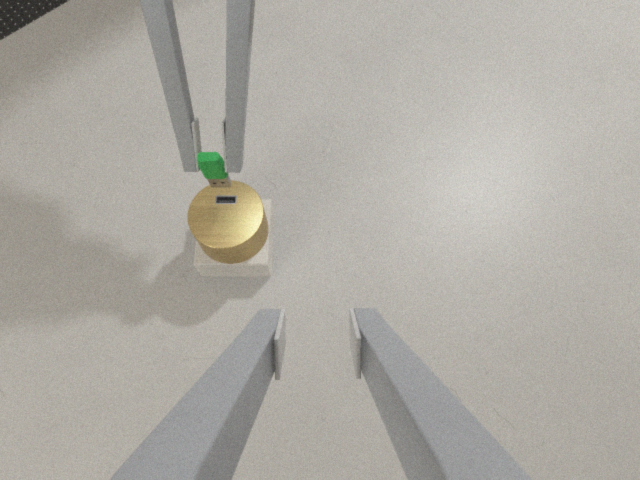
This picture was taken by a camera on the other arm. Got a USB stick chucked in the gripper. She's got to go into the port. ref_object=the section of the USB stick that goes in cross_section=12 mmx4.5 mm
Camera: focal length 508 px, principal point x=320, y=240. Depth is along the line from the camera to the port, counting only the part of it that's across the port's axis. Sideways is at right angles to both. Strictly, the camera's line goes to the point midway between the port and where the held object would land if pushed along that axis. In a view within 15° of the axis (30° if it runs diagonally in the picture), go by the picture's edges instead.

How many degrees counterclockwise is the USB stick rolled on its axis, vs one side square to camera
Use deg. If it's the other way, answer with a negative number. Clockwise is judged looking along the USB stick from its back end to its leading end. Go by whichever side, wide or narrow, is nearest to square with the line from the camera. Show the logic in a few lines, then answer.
Across its leading end, its midline runs from x=211, y=184 to x=231, y=184
Square to the camera, that would run from x=212, y=188 to x=230, y=180
So it's rolled about 27° clockwise
Answer: -27

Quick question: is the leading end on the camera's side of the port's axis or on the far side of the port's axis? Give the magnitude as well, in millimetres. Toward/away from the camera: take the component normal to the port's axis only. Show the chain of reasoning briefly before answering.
Leading end at x=221, y=184, port at x=225, y=199
Gap along the axis ≈ 14.8 mm
Pushed straight in, it lands at x=226, y=196
Its miss has a component of 3.3 px away from the camera
Scale that way ≈ 1.37 px/mm
Offset = 3.3 / 1.37 = 2.4 mm
Answer: far side, 2.4 mm

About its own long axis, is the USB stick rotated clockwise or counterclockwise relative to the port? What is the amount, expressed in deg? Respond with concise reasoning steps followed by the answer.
Across its leading end, its midline runs from x=211, y=184 to x=231, y=184
Matched to the port, that would run from x=211, y=184 to x=231, y=184
So it's rolled about 0°
Answer: 0°

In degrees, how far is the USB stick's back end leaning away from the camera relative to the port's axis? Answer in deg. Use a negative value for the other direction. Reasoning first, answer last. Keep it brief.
If it were straight, the USB stick would be seen about 32° from end-on
It's seen about 33° from end-on
Its back end leans 33 - 32 = 1° away from the camera, so its leading end points towards the camera
Answer: 1

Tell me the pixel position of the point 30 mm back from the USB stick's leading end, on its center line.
x=208, y=157

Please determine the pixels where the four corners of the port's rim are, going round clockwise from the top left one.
x=216, y=196, x=235, y=196, x=235, y=202, x=216, y=202

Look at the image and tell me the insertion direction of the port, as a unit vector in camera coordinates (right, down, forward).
[0.03, 0.40, 0.92]

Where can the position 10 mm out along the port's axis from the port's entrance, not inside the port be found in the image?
x=222, y=191

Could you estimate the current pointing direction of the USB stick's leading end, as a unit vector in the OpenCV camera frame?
[0.06, 0.40, 0.92]

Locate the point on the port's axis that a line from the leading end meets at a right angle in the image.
x=221, y=188
